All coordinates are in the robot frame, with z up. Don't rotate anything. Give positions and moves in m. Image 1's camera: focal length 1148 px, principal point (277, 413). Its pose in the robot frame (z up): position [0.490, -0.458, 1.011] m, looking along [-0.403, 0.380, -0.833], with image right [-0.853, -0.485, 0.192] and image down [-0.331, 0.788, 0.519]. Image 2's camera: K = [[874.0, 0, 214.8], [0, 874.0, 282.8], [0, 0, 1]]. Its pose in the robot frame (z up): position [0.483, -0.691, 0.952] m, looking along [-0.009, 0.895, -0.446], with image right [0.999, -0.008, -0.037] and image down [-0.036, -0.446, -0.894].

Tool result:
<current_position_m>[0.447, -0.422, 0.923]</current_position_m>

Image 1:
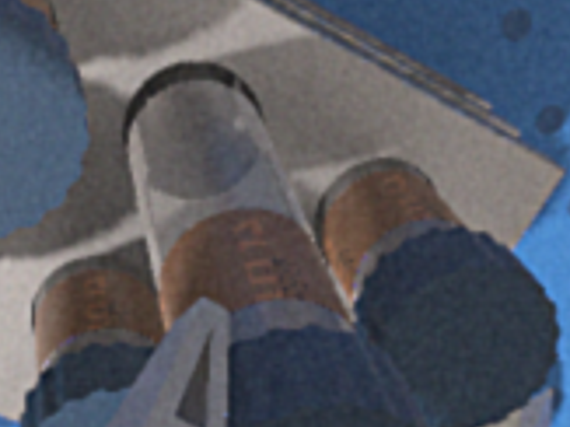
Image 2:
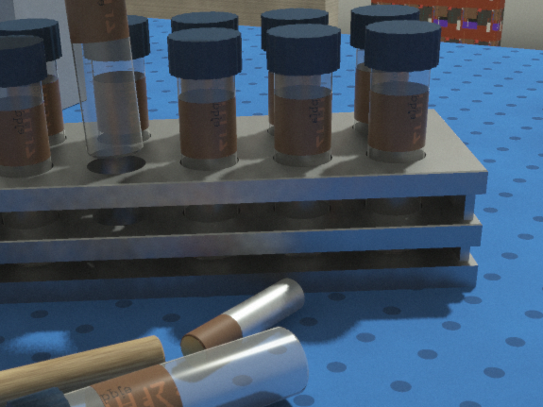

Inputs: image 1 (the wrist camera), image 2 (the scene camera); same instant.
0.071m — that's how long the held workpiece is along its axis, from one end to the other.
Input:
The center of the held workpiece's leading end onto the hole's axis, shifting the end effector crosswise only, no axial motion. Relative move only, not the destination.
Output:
[0.000, 0.000, 0.000]
